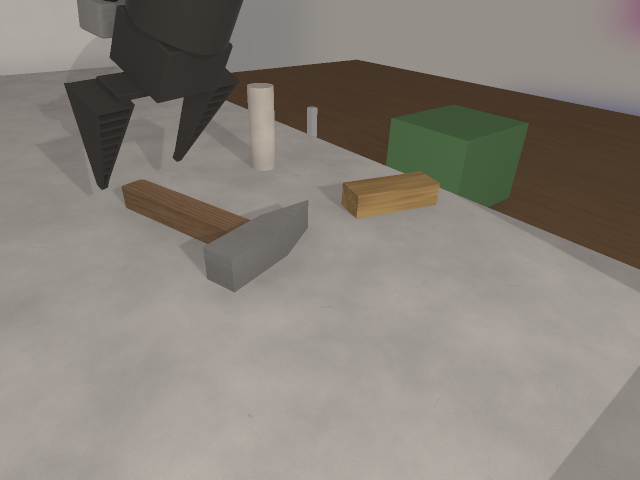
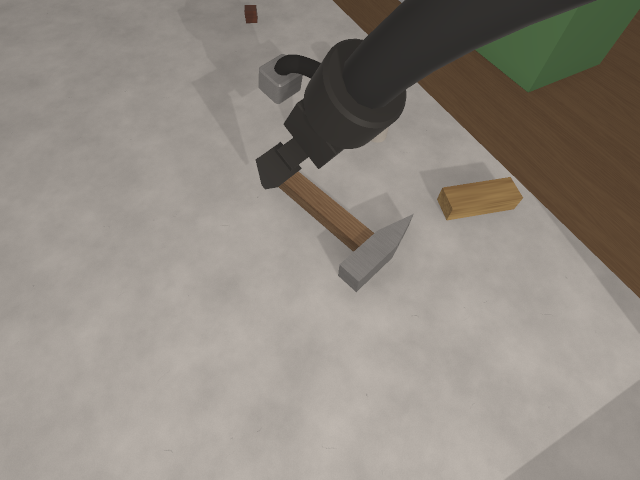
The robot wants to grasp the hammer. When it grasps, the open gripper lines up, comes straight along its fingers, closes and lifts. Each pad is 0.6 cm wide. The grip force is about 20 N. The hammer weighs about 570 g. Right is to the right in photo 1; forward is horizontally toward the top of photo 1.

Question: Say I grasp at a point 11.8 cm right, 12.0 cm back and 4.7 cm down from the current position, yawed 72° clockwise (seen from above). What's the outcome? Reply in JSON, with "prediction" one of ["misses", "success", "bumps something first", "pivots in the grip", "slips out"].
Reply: {"prediction": "bumps something first"}
